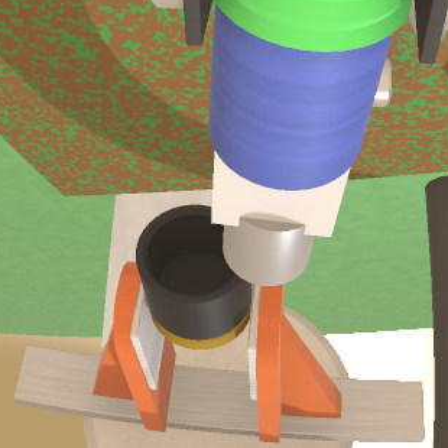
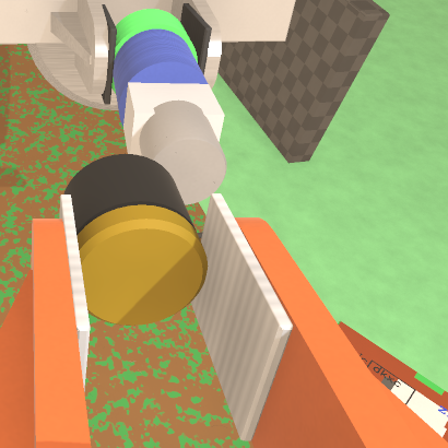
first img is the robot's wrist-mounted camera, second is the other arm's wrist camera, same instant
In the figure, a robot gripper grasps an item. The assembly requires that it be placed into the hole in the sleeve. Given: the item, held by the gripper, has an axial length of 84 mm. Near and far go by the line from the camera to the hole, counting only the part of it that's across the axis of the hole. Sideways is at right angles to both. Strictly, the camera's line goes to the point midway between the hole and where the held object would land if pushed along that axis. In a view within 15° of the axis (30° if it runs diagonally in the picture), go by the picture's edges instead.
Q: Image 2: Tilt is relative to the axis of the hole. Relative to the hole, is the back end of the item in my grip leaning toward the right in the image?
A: Yes
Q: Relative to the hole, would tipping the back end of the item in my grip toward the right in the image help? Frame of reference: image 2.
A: No
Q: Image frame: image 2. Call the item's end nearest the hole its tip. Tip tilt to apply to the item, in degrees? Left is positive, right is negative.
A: -4°
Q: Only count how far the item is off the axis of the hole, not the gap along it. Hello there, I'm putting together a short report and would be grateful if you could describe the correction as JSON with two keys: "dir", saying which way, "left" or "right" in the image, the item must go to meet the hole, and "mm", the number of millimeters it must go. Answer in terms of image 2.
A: {"dir": "left", "mm": 15.0}
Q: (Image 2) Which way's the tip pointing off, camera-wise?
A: Toward the camera.
